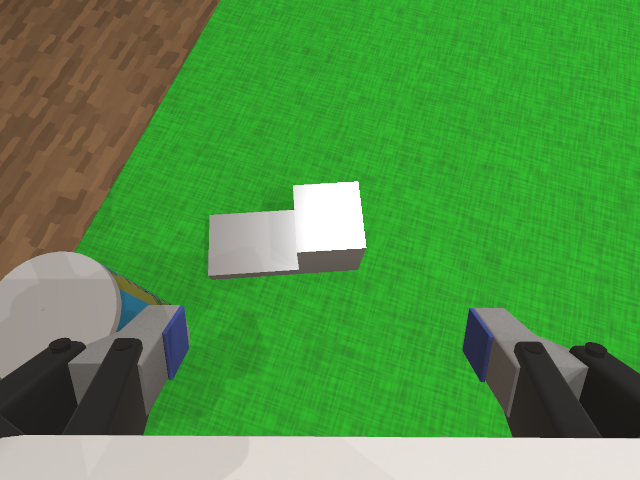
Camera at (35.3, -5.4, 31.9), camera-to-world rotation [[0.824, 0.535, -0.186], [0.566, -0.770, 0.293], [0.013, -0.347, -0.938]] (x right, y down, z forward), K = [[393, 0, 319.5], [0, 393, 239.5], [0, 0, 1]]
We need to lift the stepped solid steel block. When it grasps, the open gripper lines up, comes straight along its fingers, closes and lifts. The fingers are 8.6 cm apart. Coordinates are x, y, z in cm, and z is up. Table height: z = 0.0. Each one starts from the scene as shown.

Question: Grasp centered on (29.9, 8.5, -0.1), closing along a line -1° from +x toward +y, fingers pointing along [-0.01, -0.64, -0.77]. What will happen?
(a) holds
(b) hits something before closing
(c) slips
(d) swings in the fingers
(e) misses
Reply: b

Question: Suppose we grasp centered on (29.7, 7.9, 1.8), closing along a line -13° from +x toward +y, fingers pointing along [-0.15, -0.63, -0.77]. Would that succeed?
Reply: No.
